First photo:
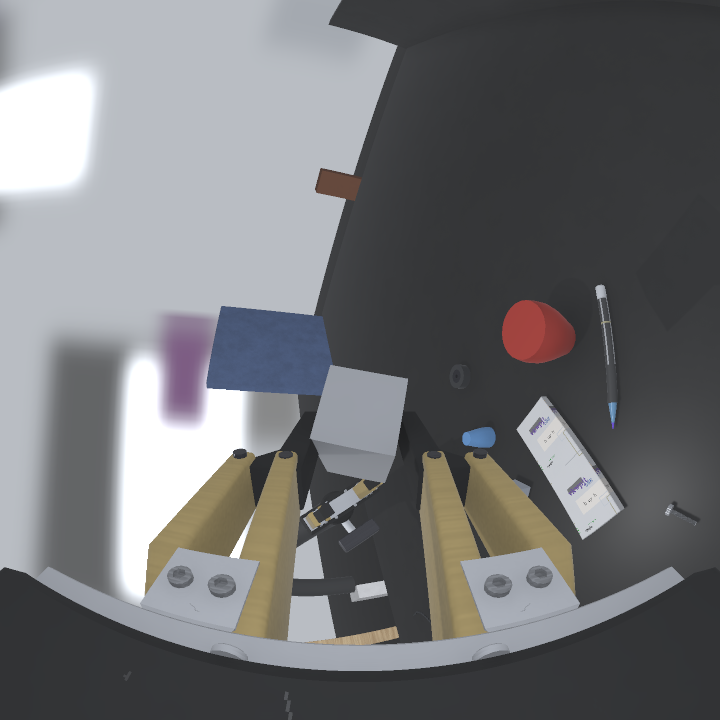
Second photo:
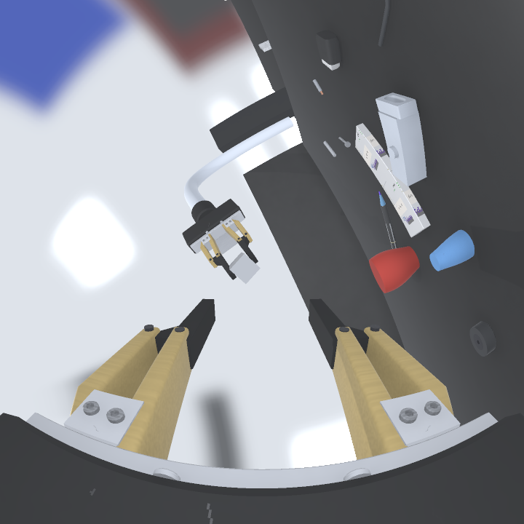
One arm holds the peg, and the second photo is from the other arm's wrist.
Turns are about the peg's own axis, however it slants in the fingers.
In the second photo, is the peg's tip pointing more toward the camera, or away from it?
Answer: toward
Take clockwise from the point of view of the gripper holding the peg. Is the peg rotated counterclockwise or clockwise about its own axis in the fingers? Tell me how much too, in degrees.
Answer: 12 degrees clockwise
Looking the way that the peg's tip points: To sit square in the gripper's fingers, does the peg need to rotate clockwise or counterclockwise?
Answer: counterclockwise
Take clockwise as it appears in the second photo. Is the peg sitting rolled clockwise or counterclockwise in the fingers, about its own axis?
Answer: counterclockwise
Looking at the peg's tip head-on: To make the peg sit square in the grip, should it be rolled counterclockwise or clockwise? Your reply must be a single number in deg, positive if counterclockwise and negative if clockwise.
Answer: -12
